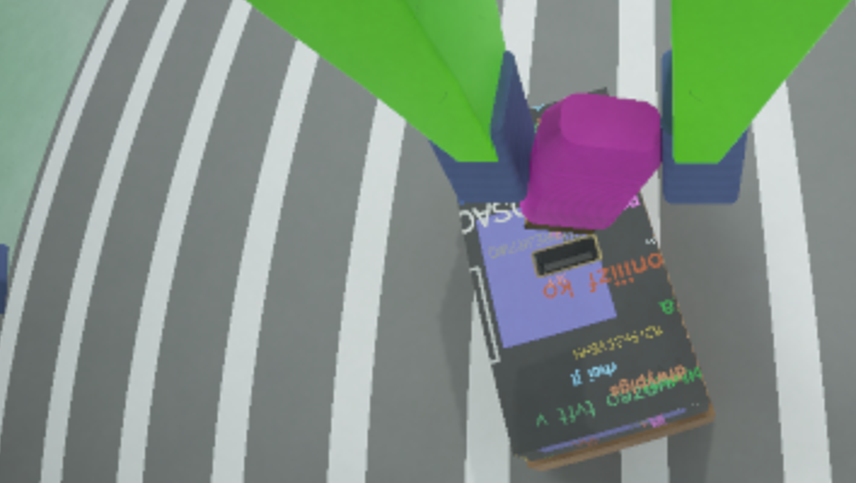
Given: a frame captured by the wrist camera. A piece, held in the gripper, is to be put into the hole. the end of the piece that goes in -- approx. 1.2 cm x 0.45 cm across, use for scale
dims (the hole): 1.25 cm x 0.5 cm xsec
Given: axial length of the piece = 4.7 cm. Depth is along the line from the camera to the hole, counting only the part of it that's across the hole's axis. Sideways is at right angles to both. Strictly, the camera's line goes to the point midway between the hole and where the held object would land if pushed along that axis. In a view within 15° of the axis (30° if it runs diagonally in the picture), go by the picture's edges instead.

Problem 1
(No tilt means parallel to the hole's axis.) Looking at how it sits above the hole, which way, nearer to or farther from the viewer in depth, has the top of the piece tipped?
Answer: Toward the viewer

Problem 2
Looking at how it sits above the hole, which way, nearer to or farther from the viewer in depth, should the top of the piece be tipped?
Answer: Away from the viewer

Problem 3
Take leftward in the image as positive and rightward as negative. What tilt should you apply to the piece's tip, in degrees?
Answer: -12°

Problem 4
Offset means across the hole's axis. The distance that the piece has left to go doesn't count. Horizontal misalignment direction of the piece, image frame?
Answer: right

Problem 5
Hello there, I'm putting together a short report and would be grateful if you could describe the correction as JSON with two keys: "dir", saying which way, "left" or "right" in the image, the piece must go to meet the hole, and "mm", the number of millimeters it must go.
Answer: {"dir": "left", "mm": 1.7}

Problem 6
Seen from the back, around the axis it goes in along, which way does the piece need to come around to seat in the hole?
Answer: Counterclockwise

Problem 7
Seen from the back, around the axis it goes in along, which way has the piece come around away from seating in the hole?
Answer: Clockwise

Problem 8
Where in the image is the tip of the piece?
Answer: (559, 219)

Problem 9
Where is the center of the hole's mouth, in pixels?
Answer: (566, 256)

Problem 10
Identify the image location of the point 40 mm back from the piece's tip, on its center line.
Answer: (600, 142)

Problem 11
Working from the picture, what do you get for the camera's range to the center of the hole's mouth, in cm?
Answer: 14.1 cm

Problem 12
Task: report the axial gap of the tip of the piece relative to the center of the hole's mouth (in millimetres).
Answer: 17.6 mm

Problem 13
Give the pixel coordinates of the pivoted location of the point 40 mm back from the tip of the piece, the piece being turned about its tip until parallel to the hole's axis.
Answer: (502, 93)
